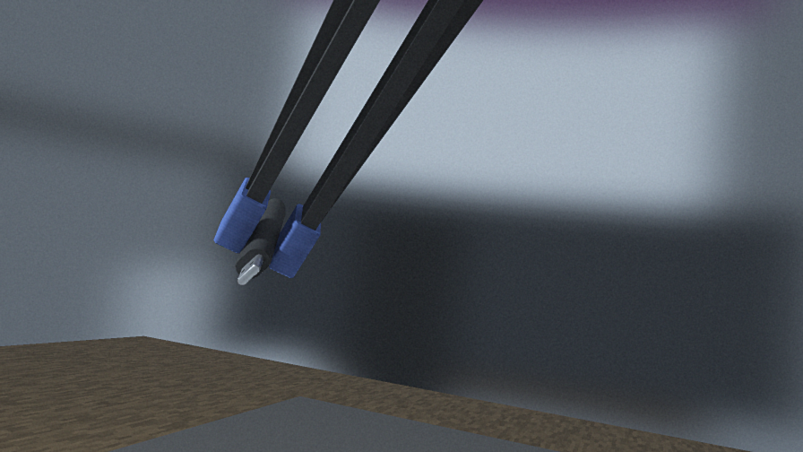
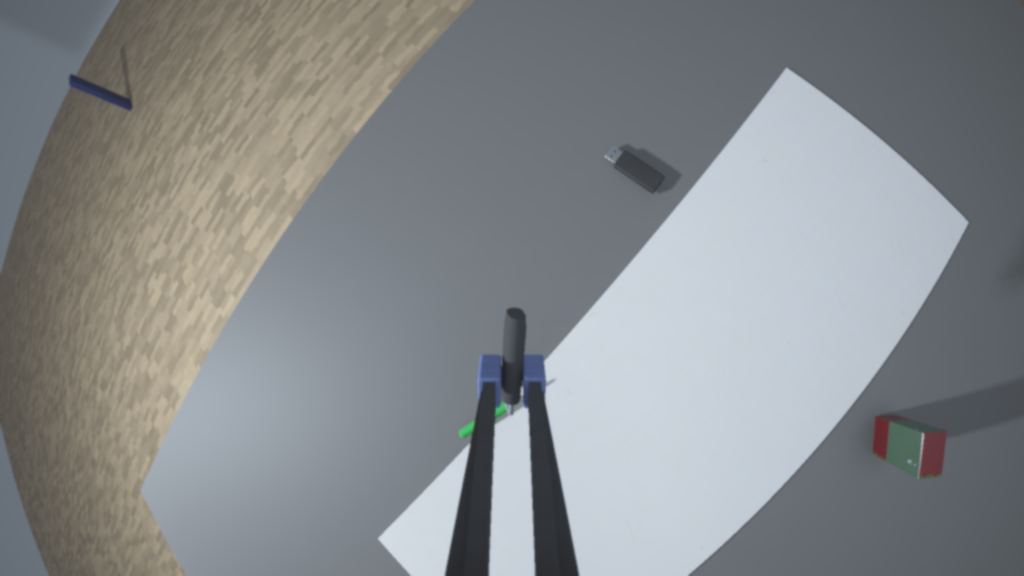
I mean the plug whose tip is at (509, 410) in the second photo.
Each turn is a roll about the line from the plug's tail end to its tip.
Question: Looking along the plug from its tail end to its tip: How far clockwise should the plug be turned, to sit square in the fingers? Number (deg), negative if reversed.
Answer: 15

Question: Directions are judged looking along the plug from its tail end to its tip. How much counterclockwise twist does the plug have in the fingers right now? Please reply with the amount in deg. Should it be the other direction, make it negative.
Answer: 15

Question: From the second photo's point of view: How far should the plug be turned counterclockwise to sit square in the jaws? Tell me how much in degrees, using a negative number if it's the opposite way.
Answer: -15
